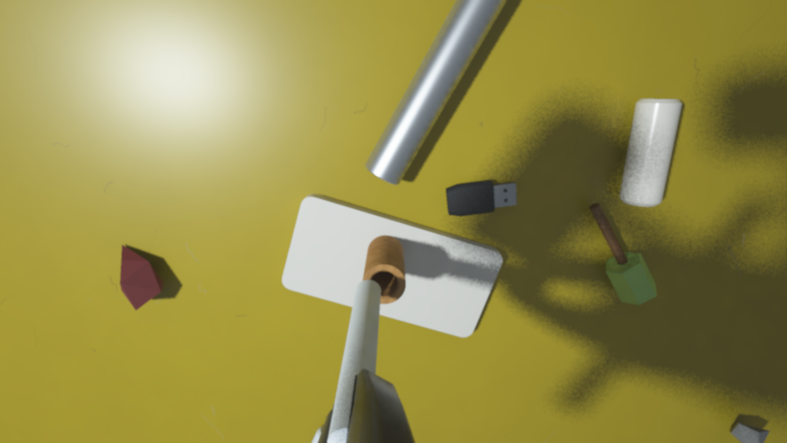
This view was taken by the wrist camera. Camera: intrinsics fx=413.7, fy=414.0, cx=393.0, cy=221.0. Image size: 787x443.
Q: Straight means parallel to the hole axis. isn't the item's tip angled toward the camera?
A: yes
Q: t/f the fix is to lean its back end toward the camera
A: true
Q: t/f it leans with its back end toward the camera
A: false
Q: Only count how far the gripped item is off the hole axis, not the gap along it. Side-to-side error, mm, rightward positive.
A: -6.6 mm
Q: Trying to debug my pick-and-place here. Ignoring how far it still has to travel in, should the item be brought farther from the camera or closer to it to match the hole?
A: Farther
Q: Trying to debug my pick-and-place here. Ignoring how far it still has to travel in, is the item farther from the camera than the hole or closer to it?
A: Closer
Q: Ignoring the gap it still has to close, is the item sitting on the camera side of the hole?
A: Yes
